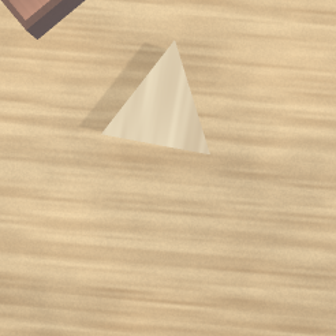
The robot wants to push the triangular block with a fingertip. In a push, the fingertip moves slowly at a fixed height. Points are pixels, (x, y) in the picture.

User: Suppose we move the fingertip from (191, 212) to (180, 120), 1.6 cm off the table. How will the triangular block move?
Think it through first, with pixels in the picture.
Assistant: In the picture, it goes mostly up.
The center of mass is at (160, 110).
The push's line passes right of the center of mass.
Pushing up, right of the center of mass, turns it counterclockwise.
Answer: It slides, and turns counterclockwise by about 40° (seen from above).
